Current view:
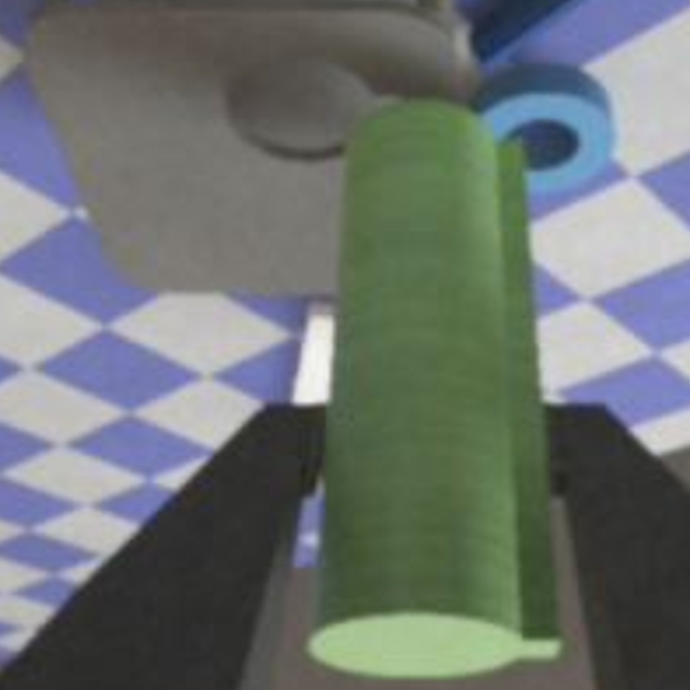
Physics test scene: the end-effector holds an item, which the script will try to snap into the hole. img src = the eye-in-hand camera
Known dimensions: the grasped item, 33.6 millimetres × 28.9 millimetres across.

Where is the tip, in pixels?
(421, 152)
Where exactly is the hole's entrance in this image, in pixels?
(301, 112)
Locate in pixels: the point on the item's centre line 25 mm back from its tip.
(420, 260)
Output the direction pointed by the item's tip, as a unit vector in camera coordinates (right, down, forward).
[0.00, -0.76, 0.64]
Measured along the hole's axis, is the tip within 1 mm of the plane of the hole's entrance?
no
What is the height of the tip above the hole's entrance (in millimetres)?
9.9 mm
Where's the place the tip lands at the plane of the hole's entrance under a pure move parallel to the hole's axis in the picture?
(421, 113)
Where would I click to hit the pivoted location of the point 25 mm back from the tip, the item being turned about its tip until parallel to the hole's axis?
(420, 260)
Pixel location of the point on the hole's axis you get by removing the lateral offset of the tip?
(296, 150)
